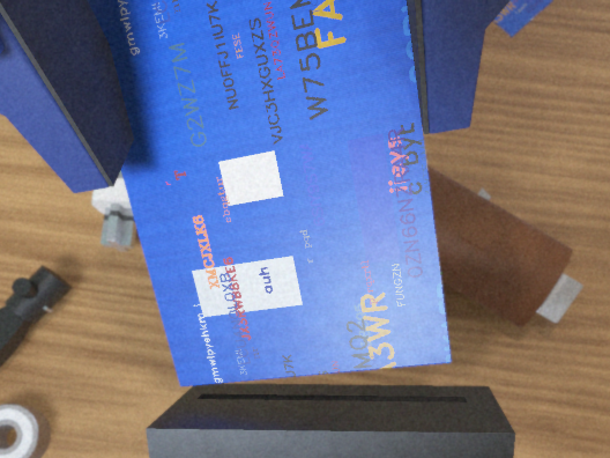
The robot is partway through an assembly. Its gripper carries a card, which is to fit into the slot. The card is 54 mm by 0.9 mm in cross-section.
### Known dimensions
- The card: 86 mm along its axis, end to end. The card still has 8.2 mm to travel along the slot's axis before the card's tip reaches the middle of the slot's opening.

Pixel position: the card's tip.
[307, 375]
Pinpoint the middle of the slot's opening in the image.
[331, 397]
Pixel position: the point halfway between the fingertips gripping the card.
[270, 123]
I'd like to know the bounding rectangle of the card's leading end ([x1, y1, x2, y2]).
[186, 362, 443, 386]
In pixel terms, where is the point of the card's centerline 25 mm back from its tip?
[280, 241]
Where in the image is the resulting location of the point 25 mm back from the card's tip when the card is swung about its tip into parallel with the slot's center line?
[303, 239]
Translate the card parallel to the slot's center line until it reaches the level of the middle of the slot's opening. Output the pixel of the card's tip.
[309, 415]
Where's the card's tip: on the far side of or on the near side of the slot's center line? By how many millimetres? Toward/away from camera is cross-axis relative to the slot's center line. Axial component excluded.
9.3 mm to the near side
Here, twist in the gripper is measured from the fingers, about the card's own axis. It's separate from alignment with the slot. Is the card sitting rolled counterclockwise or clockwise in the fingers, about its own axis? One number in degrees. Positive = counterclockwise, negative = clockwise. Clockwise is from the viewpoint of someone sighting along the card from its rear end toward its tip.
-10
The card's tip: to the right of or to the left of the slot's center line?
left
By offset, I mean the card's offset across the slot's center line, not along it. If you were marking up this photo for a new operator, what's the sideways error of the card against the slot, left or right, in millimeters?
Left, 4.6 mm
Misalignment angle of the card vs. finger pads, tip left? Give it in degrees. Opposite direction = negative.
0
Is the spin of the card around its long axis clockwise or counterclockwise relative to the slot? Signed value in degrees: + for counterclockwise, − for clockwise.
-10
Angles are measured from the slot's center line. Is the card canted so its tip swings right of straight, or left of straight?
Right
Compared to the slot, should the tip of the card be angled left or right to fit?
Left.
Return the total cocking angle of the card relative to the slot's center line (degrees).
9
